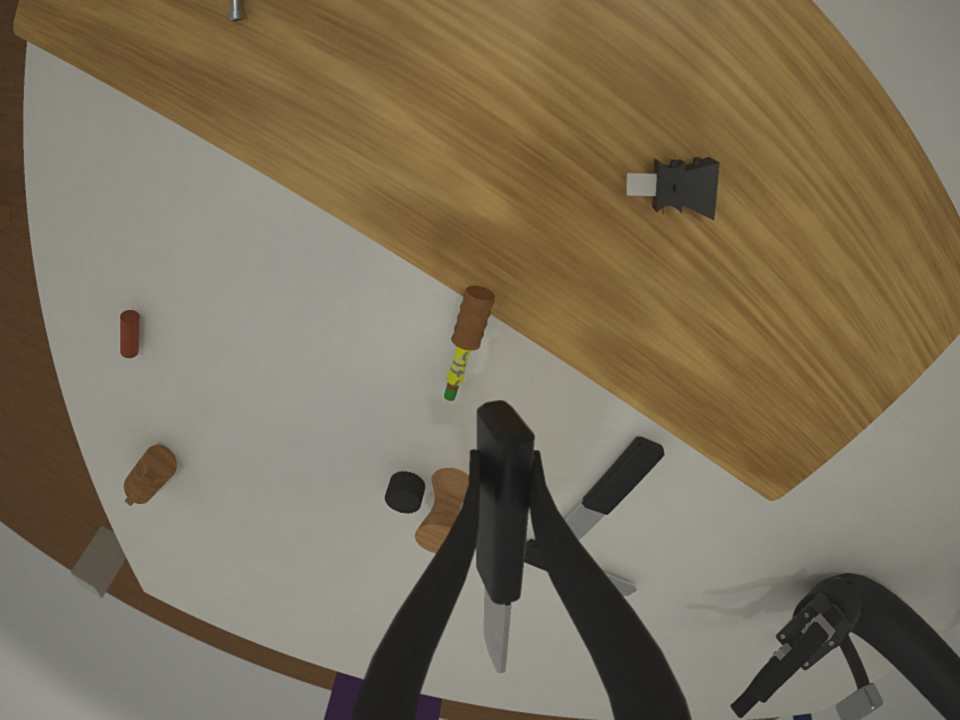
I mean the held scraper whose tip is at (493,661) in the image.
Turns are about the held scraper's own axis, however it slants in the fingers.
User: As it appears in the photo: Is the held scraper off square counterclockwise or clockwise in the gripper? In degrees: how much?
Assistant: 18° counterclockwise
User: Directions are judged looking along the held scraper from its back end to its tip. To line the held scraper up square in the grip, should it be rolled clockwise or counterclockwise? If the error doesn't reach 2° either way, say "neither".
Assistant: Clockwise
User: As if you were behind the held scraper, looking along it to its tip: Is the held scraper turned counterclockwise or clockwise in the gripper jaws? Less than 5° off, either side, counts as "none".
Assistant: Counterclockwise
